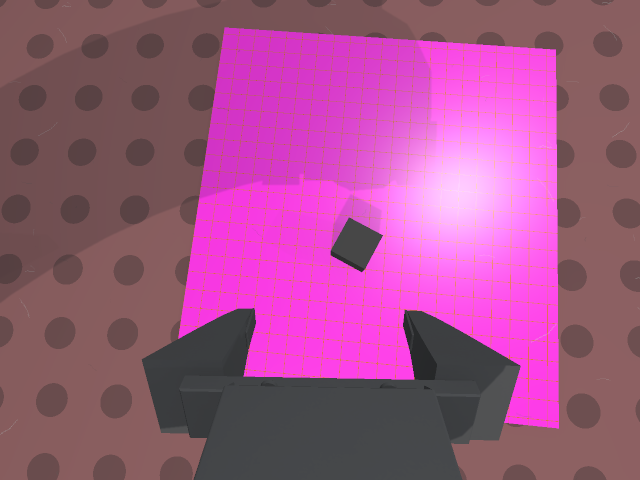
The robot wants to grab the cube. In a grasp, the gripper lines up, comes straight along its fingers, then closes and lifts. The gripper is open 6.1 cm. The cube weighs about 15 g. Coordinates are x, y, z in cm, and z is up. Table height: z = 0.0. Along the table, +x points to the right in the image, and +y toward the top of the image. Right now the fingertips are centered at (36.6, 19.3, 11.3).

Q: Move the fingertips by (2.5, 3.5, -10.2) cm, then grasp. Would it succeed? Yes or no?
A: No

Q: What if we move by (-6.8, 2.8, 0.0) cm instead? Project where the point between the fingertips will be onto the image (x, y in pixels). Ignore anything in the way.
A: (170, 249)

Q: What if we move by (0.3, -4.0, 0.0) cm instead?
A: (336, 420)

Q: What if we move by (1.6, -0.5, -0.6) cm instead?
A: (367, 327)

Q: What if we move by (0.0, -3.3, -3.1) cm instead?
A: (329, 384)

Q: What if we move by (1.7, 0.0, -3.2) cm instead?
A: (362, 314)

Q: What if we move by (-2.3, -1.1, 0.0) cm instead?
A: (273, 344)

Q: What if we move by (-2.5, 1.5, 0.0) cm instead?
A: (270, 279)
